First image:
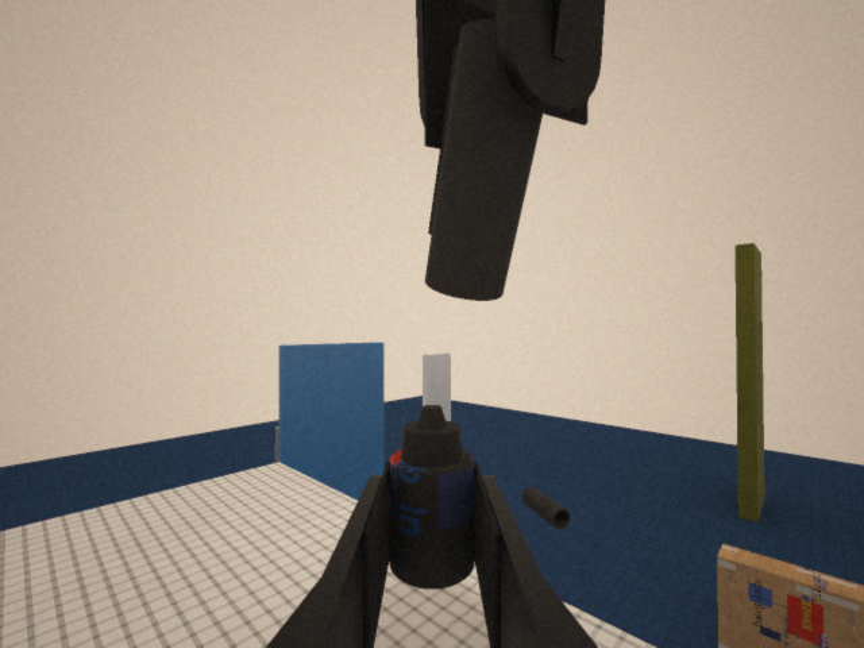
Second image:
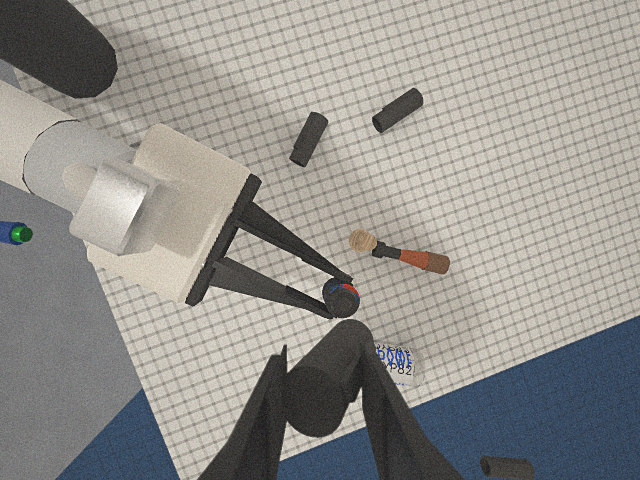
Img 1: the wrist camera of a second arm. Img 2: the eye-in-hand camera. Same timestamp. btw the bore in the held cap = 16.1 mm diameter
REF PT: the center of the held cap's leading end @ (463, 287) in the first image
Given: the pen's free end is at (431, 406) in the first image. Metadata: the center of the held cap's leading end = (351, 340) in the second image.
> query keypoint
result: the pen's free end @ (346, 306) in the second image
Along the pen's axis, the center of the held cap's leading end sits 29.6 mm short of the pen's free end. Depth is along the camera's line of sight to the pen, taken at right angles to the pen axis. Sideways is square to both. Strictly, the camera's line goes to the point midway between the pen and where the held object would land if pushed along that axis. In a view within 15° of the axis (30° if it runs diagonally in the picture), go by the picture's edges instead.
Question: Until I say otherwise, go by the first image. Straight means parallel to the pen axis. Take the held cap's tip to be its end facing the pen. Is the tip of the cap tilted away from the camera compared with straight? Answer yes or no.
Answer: yes
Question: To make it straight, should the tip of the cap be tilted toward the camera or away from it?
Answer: The tip should be tilted 21° toward the camera.
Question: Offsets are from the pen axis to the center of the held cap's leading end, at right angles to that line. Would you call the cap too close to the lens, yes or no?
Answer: No
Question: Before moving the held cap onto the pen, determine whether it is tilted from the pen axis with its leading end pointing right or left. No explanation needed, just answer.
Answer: left
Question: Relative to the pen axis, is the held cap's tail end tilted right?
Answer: yes
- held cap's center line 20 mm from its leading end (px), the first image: (478, 206)
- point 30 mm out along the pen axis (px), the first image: (431, 285)
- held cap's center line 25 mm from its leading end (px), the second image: (337, 362)
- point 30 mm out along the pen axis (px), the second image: (356, 323)
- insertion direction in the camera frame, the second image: [-0.07, -0.03, 1.00]
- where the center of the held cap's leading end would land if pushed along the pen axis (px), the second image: (342, 320)
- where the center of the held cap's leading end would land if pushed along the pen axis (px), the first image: (463, 405)
